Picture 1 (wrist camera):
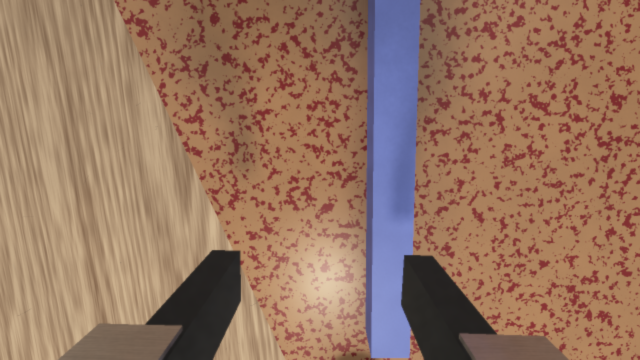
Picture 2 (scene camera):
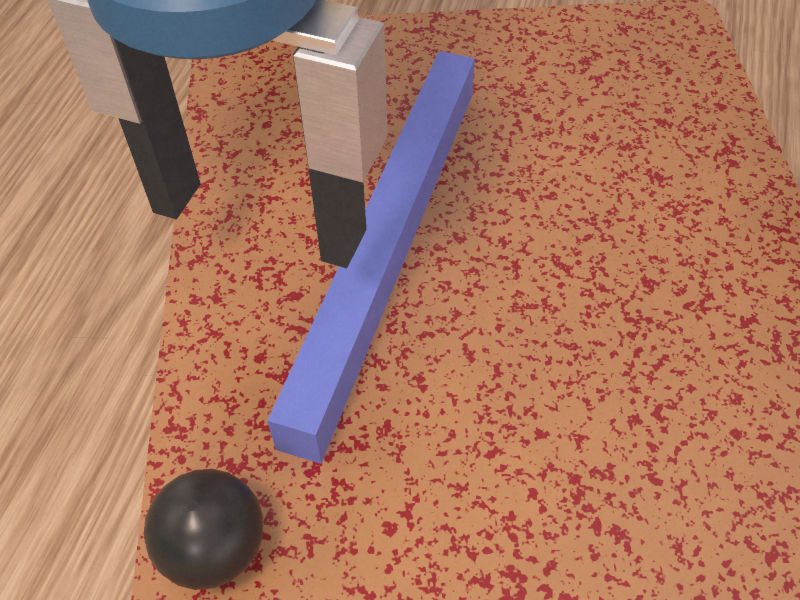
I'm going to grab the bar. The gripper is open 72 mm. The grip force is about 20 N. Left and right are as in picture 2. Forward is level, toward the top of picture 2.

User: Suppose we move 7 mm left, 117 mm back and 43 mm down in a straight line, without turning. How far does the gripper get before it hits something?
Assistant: All the way
